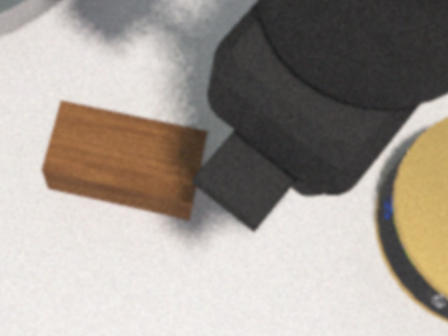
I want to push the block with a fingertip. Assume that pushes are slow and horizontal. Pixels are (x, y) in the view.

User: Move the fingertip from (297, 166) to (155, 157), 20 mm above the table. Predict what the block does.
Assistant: It slides along with almost no turn.

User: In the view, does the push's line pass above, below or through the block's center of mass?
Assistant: Through it

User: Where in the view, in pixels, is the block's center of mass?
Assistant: (125, 160)
